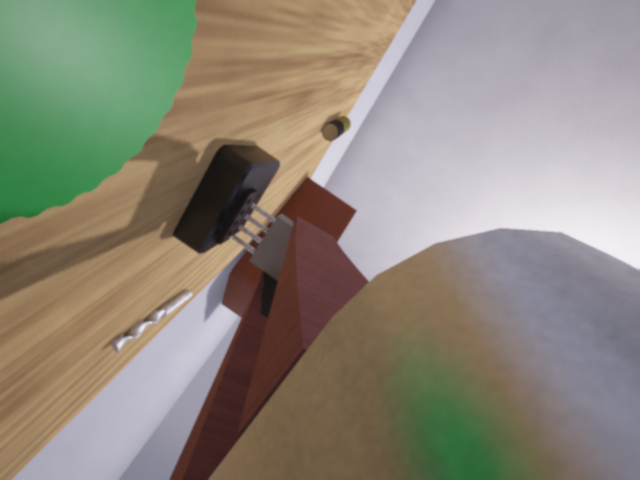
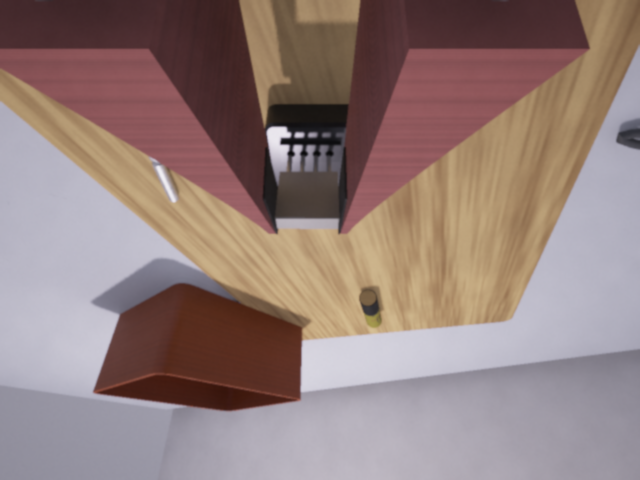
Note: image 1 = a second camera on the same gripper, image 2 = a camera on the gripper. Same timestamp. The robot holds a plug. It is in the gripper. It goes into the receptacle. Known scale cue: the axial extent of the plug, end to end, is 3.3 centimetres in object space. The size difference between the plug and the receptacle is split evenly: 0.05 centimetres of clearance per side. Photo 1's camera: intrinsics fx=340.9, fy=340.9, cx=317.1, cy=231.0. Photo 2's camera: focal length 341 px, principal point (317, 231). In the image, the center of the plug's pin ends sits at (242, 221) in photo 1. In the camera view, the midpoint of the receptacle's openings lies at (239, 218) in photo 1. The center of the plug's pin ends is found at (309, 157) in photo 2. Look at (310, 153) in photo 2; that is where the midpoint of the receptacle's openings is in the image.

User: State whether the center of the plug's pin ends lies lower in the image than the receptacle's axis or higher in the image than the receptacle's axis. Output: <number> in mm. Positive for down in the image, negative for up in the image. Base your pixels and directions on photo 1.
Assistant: 0
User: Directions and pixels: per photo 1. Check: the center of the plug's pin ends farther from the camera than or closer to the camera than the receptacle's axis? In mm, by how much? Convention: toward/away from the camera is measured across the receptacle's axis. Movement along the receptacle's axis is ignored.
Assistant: 0 mm
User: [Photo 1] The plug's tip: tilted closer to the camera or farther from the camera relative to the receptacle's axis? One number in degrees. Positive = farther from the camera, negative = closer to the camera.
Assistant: 0
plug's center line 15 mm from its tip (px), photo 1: (274, 243)
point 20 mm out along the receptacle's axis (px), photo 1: (281, 247)
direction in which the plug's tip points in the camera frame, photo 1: [-0.82, -0.57, 0.01]
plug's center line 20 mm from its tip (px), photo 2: (308, 195)
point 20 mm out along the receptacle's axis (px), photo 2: (309, 191)
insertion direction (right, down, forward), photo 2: [0.00, -0.82, 0.58]
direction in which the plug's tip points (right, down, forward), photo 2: [0.01, -0.81, 0.58]
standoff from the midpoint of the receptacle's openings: 2 mm
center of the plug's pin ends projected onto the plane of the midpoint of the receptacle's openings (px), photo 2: (309, 154)
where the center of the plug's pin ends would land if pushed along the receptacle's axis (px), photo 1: (238, 218)
